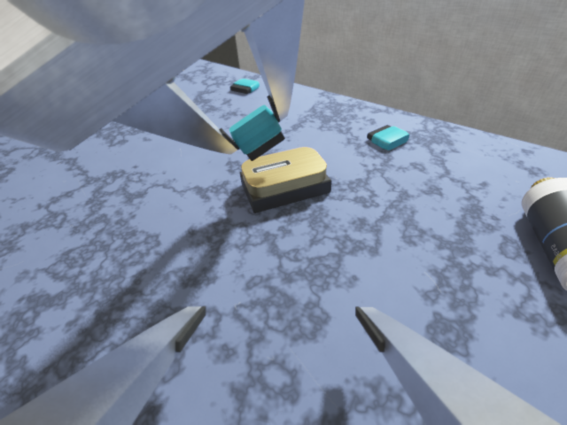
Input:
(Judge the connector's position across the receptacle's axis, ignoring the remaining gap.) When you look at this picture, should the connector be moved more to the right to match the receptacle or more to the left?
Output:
right
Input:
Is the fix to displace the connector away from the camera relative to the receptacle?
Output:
Yes
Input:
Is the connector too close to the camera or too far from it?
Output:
Too close
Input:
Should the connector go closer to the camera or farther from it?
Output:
Farther
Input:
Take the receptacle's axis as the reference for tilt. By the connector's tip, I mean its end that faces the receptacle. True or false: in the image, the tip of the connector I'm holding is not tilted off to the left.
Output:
True
